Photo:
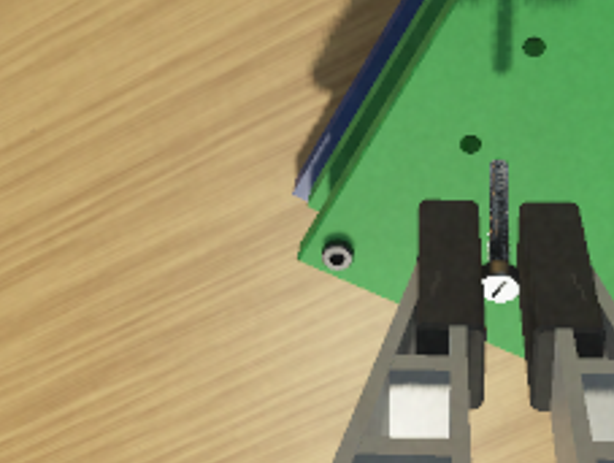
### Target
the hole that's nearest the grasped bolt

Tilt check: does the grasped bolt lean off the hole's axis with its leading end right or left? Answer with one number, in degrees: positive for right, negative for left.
4
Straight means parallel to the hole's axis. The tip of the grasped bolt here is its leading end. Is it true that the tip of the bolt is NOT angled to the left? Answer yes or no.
yes
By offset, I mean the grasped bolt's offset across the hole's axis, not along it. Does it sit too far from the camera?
No.
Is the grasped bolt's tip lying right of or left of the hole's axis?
Right
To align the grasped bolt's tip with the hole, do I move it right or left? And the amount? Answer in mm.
Left, 4.3 mm
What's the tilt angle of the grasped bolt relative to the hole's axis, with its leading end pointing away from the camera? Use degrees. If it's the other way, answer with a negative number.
-7
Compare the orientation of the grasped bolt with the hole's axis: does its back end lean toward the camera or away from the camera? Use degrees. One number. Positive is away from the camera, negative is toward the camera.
7
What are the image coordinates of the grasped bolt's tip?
[498, 164]
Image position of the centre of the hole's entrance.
[470, 144]
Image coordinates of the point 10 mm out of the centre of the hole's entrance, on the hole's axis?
[472, 184]
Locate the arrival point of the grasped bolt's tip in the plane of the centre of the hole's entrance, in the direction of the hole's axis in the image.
[495, 126]
